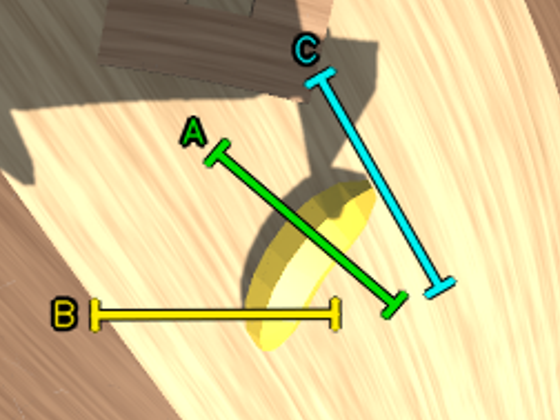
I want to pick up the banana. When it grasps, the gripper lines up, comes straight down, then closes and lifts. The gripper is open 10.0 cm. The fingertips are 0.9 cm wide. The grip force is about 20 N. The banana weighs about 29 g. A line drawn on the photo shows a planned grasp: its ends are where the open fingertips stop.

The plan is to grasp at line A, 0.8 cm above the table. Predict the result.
It's held firmly, and lifts cleanly.
